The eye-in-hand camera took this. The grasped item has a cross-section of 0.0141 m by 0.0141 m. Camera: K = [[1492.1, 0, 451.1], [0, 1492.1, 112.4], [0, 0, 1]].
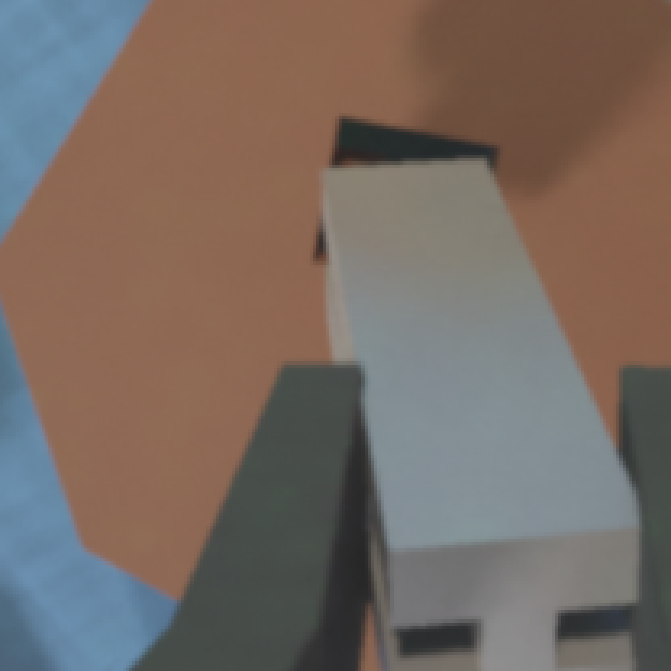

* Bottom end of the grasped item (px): [404, 238]
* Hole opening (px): [405, 205]
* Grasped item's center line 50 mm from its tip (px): [510, 615]
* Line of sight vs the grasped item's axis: 26°
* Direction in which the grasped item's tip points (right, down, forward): [-0.15, -0.35, 0.93]
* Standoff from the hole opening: 8.5 mm
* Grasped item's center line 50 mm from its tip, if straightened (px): [354, 607]
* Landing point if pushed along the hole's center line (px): [410, 200]
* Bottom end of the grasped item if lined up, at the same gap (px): [399, 243]

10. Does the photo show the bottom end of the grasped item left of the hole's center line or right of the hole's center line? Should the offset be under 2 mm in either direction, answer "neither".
neither

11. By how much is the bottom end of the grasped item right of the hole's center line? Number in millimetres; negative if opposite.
0.4

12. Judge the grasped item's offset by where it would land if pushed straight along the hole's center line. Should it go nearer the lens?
No

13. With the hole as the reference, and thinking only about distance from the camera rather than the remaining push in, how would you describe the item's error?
Closer to the camera than the target

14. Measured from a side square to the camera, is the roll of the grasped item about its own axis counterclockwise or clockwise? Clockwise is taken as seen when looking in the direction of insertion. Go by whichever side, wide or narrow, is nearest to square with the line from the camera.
Clockwise

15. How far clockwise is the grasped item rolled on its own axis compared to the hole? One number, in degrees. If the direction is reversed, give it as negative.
-12

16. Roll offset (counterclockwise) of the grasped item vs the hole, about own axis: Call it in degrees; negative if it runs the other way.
12

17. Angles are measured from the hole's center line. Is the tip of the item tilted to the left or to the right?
The tip is tilted to the left.
